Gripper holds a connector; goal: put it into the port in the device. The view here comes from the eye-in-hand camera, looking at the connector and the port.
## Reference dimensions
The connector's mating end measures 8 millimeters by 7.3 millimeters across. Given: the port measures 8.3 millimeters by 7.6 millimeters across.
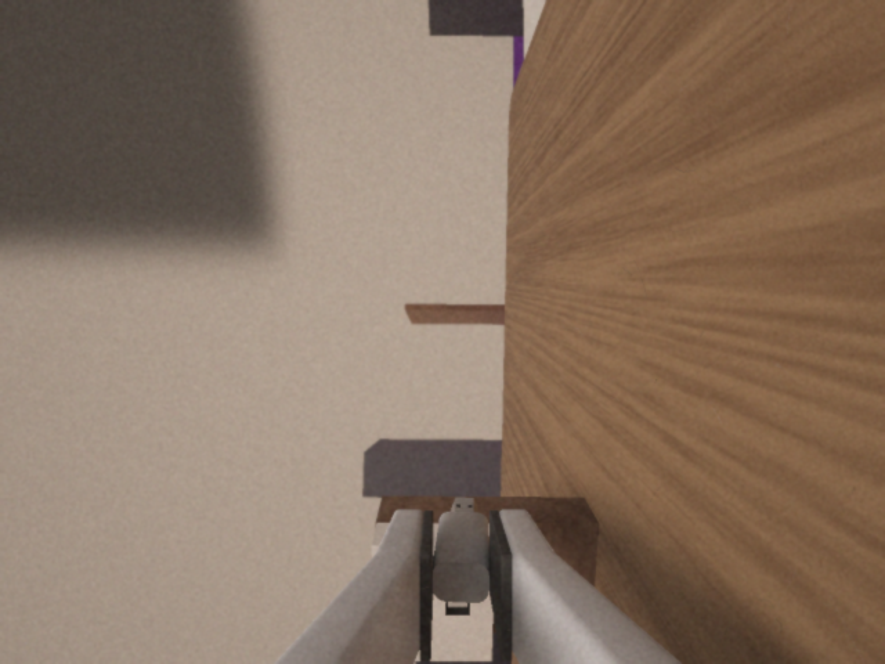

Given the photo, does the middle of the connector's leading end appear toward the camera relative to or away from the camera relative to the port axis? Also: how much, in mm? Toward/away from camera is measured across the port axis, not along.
toward, 37 mm
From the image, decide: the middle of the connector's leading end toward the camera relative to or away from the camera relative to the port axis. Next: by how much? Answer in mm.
toward, 37 mm
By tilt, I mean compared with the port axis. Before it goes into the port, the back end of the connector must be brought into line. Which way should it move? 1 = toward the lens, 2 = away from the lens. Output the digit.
2
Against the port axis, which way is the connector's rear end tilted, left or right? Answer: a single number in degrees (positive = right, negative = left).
-4
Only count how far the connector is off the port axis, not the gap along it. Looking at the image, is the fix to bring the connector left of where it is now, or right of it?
The fix is to bring it left.
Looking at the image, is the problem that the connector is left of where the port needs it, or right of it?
It's right of it.
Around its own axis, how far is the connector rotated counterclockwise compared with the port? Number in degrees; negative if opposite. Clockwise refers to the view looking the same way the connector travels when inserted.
0
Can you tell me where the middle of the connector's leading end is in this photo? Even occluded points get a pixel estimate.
(464, 508)
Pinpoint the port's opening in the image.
(457, 605)
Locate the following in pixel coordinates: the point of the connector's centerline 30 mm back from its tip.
(461, 566)
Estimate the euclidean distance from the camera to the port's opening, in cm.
18.6 cm
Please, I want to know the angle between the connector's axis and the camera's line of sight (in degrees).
27°
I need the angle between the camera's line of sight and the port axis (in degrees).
39°
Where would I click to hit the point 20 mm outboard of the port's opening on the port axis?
(459, 655)
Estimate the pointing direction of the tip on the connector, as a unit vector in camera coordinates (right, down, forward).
[0.07, -0.13, 0.99]
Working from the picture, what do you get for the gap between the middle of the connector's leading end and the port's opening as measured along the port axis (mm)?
3 mm
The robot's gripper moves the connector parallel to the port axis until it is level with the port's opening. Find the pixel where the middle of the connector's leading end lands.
(464, 502)
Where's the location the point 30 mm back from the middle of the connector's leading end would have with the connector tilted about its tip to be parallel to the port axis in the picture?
(470, 570)
